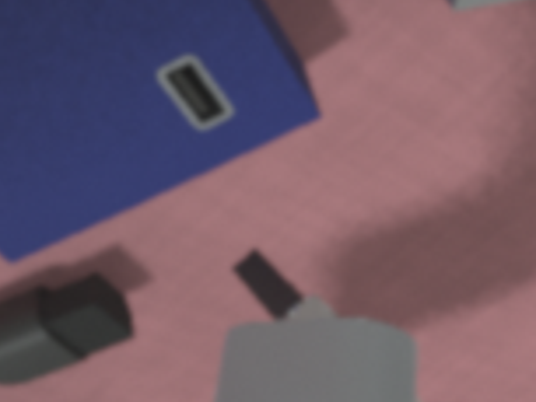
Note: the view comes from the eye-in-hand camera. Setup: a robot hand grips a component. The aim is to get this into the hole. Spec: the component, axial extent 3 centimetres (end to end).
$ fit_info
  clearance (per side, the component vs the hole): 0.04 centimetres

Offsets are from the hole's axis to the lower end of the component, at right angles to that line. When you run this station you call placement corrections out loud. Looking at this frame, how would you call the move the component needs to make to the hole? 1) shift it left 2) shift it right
1
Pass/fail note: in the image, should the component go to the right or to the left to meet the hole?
To the left
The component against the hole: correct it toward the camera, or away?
toward the camera
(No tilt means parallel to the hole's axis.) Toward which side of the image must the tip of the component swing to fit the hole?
Right
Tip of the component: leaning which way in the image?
Left
